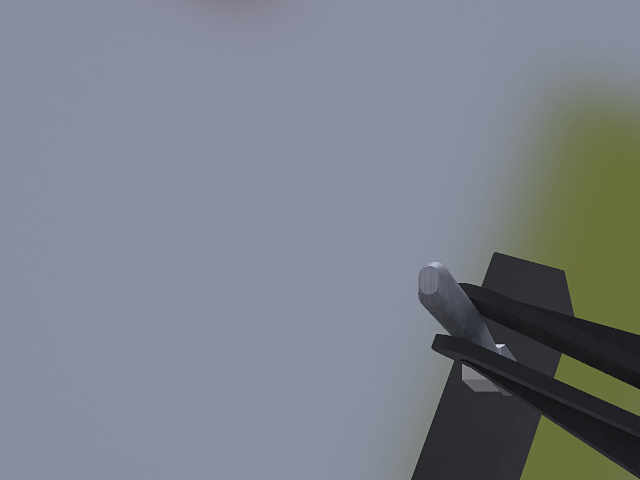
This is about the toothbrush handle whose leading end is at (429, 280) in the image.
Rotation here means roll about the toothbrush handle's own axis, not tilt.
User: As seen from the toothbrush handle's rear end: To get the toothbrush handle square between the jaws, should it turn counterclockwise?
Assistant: yes

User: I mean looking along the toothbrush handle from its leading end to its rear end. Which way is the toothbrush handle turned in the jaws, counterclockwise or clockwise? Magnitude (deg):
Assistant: 18° counterclockwise
